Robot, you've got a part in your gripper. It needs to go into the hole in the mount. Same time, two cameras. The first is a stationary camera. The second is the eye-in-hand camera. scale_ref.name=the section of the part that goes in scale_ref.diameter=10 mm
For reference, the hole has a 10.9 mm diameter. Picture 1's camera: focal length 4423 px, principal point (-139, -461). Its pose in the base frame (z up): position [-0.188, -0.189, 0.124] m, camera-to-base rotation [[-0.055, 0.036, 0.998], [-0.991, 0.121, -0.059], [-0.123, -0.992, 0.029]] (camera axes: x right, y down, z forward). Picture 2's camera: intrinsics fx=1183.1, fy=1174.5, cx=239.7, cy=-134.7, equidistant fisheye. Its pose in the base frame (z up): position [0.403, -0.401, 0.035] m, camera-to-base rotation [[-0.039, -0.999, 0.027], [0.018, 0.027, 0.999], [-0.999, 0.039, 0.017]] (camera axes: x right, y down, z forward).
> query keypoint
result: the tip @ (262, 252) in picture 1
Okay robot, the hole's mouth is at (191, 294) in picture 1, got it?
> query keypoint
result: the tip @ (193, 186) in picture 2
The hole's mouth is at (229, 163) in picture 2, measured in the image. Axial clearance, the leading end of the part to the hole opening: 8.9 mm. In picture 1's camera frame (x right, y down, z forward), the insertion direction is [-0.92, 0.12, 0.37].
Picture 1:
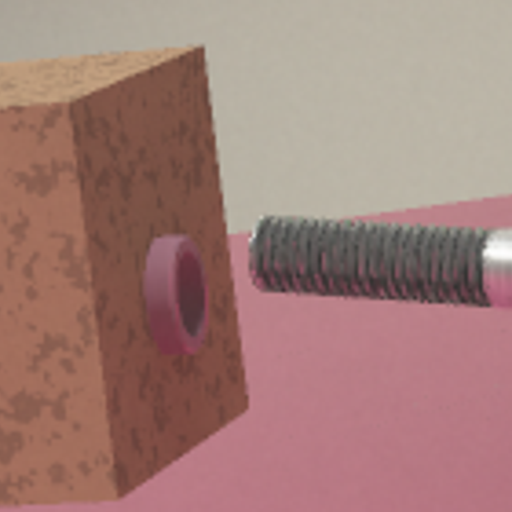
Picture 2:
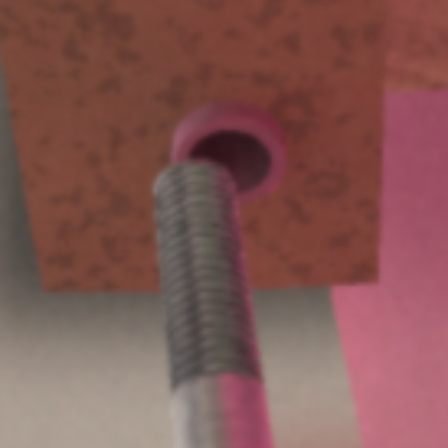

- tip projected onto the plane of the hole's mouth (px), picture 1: (195, 257)
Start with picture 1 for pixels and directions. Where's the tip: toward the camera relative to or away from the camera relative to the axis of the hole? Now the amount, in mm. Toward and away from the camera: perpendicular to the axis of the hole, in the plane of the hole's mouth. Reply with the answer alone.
away, 2.9 mm
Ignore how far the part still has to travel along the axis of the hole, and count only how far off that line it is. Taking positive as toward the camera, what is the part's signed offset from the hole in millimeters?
-2.9 mm
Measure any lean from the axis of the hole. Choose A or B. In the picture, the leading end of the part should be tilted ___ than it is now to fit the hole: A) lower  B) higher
A
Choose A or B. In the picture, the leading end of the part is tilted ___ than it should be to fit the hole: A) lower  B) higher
B
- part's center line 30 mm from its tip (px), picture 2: (217, 389)
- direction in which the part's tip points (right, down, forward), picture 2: [-0.11, -0.51, 0.86]
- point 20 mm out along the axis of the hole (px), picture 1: (343, 284)
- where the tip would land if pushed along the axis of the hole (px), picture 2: (196, 142)
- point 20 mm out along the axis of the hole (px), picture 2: (228, 268)
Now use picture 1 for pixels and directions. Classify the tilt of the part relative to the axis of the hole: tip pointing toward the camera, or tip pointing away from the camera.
away
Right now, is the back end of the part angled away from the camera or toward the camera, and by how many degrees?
Toward the camera, 6 degrees
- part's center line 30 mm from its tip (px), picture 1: (487, 267)
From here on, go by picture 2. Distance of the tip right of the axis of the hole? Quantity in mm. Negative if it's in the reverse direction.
-4.3
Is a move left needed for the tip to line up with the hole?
no
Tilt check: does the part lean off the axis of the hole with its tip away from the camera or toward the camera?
toward
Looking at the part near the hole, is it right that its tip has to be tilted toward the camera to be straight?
No
